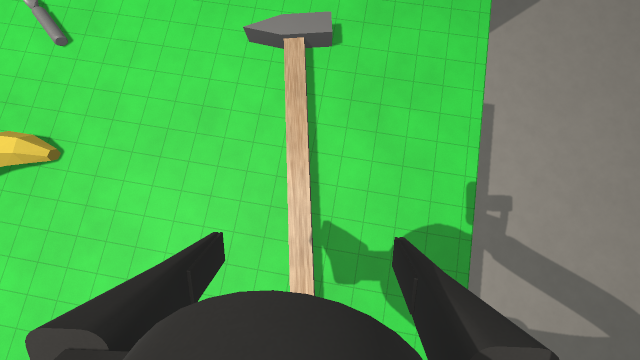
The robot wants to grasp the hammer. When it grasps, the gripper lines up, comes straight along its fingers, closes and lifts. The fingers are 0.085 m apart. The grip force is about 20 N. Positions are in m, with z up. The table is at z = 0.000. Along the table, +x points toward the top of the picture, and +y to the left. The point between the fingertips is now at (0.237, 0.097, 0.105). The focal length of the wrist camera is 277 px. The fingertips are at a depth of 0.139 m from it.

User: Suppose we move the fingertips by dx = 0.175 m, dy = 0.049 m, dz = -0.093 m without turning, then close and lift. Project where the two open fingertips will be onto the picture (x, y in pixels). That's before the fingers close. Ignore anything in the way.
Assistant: (220, 50) and (309, 50)

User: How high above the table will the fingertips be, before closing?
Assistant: 0.011 m

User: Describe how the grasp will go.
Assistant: It's held firmly, and lifts cleanly.
